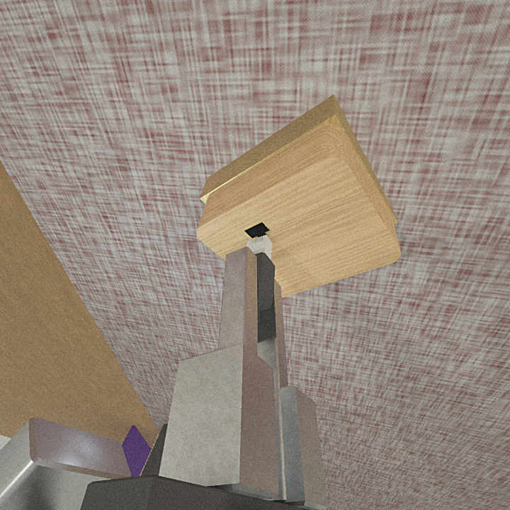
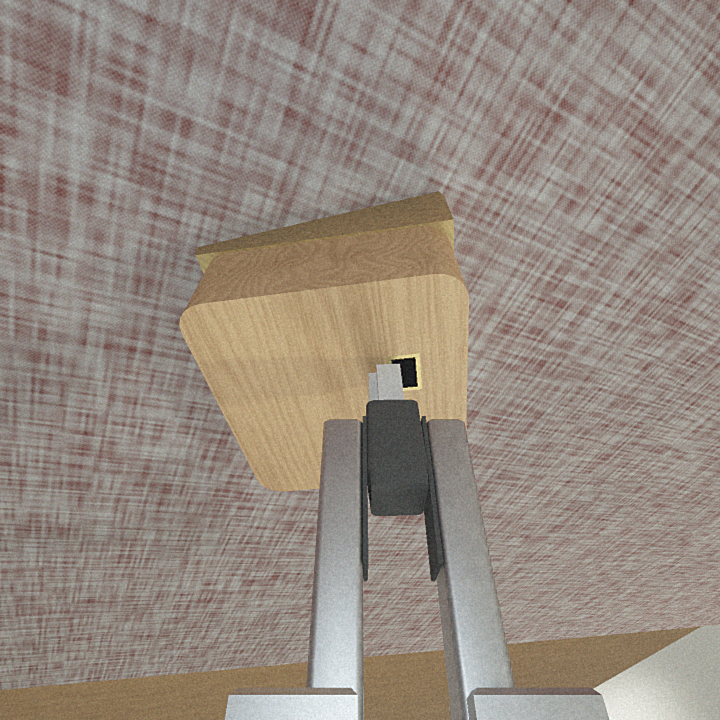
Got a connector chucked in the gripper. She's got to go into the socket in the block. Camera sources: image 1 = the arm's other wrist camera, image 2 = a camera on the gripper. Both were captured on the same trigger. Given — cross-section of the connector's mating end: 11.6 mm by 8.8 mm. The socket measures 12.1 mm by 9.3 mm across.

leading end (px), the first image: (259, 241)
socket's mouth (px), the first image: (256, 230)
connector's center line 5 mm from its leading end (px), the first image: (259, 248)
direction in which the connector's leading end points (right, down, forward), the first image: [0.10, -0.74, 0.67]
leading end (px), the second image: (387, 378)
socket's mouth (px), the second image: (404, 373)
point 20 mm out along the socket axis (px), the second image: (410, 424)
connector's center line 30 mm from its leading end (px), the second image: (395, 465)
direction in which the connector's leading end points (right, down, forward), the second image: [-0.02, -0.67, 0.74]
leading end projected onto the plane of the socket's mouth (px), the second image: (386, 371)
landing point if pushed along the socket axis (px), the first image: (260, 237)

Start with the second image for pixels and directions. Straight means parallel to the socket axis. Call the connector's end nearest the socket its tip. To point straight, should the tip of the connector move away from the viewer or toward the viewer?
away

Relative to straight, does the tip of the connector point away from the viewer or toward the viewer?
toward

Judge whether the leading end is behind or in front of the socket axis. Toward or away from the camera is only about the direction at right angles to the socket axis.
in front

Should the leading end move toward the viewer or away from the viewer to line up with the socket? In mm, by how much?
away, 1.6 mm

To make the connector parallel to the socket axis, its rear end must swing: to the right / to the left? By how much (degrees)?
left, 1°

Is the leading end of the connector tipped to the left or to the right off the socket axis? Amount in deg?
left, 1°

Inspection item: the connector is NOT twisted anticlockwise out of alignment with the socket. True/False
True

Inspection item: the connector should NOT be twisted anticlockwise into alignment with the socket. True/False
False

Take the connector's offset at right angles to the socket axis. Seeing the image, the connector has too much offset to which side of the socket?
The left

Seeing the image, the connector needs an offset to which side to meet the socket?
The right

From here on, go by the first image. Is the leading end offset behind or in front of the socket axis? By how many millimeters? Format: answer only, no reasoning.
behind, 5.0 mm
